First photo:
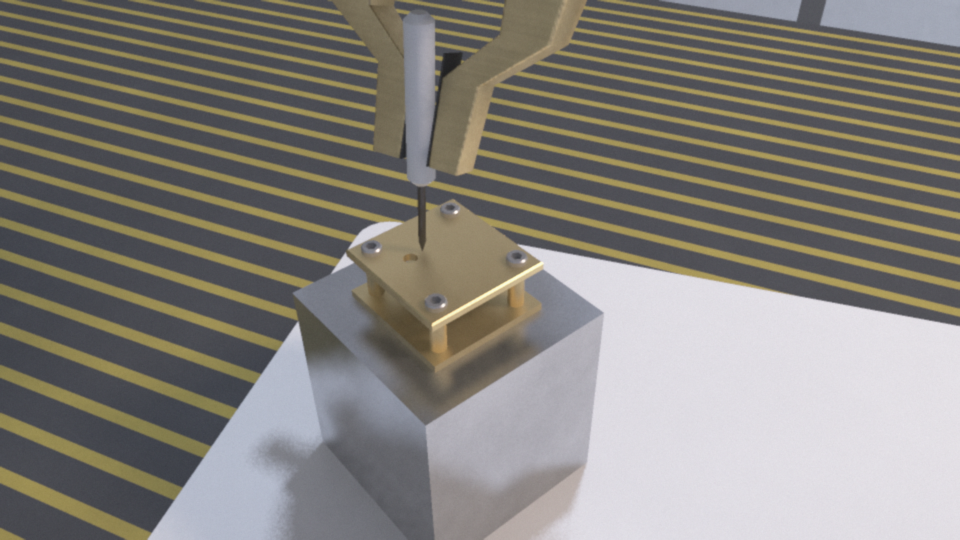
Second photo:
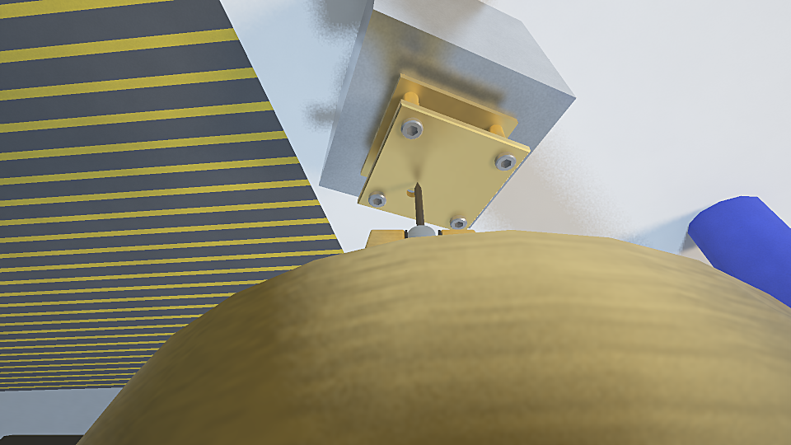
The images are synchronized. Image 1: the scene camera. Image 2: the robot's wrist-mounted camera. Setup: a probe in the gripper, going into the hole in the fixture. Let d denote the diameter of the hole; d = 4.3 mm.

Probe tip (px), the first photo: [422, 250]
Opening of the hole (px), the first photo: [410, 258]
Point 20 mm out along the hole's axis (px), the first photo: [405, 201]
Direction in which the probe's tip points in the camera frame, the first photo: [-0.03, 0.81, 0.58]
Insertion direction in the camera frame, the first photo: [0.01, 0.77, 0.64]
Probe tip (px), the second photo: [417, 182]
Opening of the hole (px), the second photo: [412, 192]
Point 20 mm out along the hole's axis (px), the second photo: [415, 238]
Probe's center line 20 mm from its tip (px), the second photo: [420, 224]
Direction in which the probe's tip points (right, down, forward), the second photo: [0.01, -0.67, 0.74]
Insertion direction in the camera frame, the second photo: [0.00, -0.73, 0.68]
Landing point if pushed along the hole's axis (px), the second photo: [417, 182]
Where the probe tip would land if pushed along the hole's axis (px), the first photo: [422, 251]
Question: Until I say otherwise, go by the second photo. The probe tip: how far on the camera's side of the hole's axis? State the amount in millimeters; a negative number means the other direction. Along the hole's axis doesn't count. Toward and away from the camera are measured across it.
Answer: +4
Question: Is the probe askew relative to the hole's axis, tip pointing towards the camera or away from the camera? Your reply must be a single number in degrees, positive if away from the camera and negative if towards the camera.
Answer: +5
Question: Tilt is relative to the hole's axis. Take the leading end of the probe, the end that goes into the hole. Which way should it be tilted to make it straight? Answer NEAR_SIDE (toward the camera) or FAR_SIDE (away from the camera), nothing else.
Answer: NEAR_SIDE
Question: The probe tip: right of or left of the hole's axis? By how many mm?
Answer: Right, 2 mm
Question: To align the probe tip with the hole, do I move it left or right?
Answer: Left
